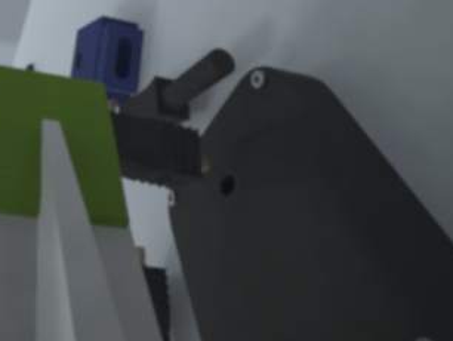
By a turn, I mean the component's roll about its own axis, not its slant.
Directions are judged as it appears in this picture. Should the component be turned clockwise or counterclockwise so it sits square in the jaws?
Counterclockwise
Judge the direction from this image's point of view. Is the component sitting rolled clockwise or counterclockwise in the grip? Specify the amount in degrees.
24° clockwise
